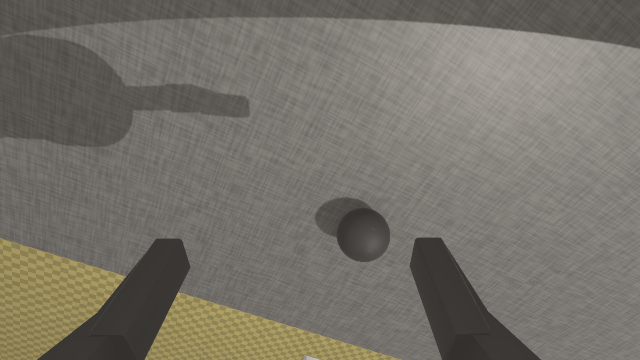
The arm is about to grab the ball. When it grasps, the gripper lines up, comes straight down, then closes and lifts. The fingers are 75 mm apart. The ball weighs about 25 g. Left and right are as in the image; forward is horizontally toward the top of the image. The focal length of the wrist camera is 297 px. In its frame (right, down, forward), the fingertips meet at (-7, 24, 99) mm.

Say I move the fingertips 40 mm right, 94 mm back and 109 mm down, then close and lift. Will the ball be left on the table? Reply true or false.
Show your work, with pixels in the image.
Open fingertips: (314, 242) and (407, 242)
Their height above the table: 25 mm
Way in: clear.
The fingers overlap it by 18 mm from their tips.
Width at the pads: 41 mm
Once gripped, the pads press on it about 10° from head-on.
Weight: about 25 g
Center of mass: (363, 234), 5 mm horizontally from the middle of where it's gripped
The pads can hold that.
Answer: false
